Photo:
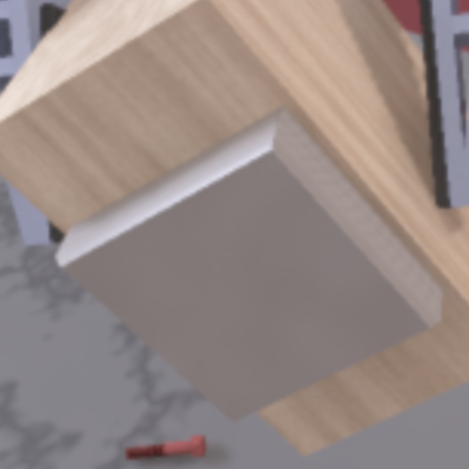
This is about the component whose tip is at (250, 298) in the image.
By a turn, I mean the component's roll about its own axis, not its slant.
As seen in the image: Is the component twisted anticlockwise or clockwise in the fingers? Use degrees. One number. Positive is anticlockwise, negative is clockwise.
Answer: 26
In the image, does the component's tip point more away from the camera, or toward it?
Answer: Toward
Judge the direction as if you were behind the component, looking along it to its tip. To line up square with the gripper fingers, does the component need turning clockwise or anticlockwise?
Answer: Anticlockwise
